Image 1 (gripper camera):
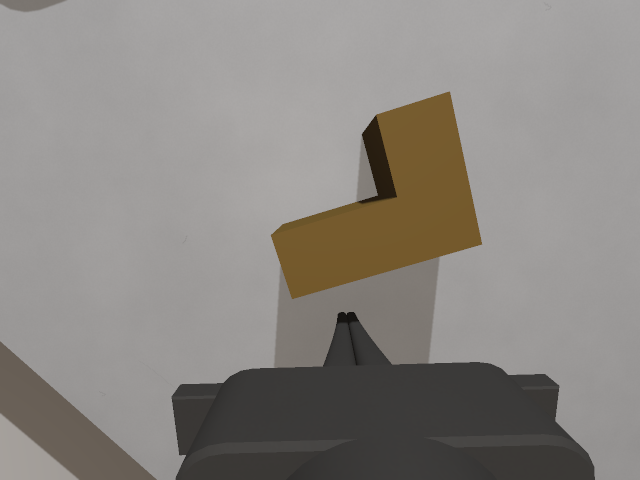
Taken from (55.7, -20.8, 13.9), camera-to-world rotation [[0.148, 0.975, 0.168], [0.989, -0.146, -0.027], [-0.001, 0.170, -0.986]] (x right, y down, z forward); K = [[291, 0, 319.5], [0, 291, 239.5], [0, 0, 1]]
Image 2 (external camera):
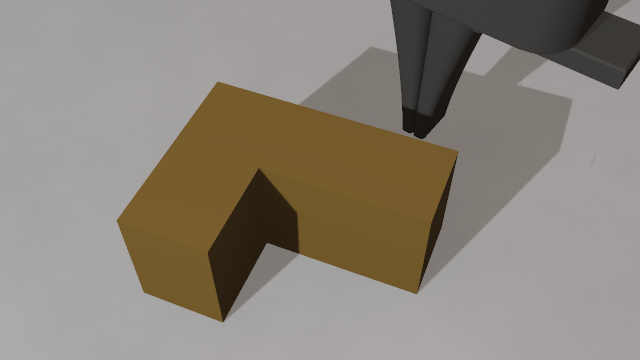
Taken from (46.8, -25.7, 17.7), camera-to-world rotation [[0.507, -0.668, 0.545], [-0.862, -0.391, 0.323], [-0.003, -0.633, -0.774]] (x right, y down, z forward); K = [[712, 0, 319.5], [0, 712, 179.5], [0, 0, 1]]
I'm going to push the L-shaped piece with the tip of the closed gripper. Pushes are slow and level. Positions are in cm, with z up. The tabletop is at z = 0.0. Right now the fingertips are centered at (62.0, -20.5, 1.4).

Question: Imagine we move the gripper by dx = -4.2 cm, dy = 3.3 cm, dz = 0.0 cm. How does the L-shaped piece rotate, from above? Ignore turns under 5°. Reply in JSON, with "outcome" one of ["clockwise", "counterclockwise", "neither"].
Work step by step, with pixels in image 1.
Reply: The push goes from (346, 326) to (408, 226).
In image 1, it goes mostly up.
The center of mass is at (379, 210).
The push's line passes right of the center of mass.
Pushing up, right of the center of mass, turns it counterclockwise.
Answer: {"outcome": "counterclockwise"}

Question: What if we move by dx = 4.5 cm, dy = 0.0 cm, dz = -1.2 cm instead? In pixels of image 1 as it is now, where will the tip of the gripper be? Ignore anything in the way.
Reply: (355, 395)
